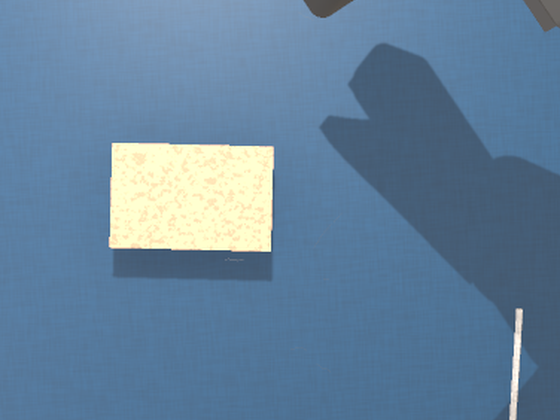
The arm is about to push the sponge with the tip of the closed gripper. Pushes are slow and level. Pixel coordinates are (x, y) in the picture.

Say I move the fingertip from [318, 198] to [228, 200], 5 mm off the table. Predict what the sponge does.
It slides along with almost no turn.
